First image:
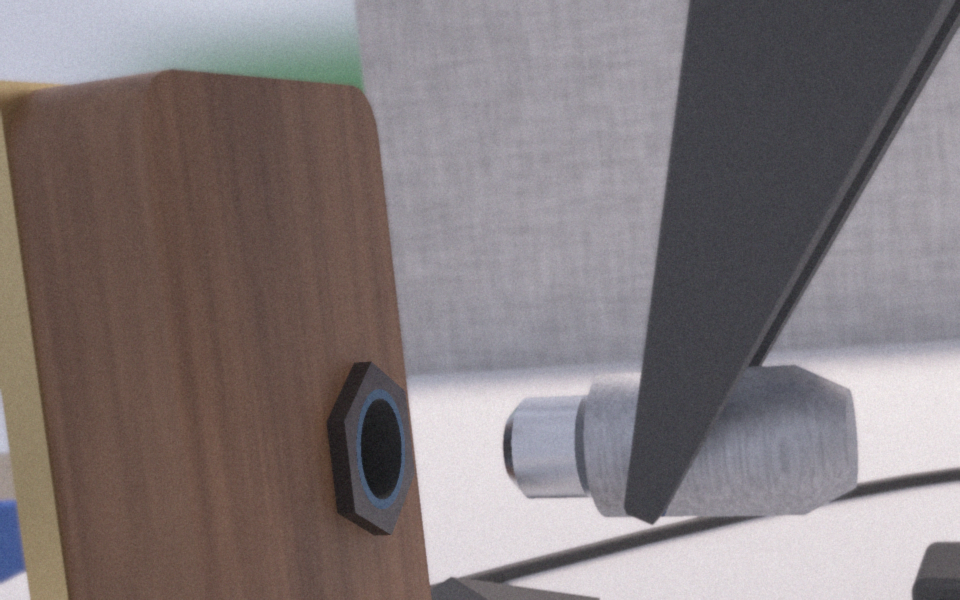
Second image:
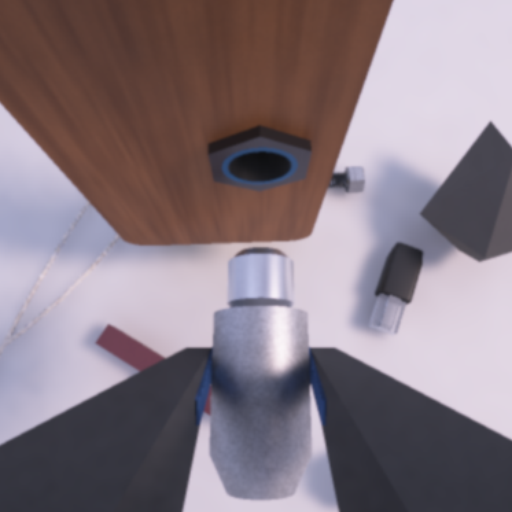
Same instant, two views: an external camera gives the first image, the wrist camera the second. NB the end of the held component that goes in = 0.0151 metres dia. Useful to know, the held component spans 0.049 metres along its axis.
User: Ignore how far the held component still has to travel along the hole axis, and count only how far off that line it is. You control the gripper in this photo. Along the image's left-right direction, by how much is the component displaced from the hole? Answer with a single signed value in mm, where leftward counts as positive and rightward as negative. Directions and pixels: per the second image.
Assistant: +0.6 mm
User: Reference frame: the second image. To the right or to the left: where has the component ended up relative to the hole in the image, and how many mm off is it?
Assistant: To the left, 0.6 mm
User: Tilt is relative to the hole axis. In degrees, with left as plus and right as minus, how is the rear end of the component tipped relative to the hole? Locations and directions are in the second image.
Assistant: +2°
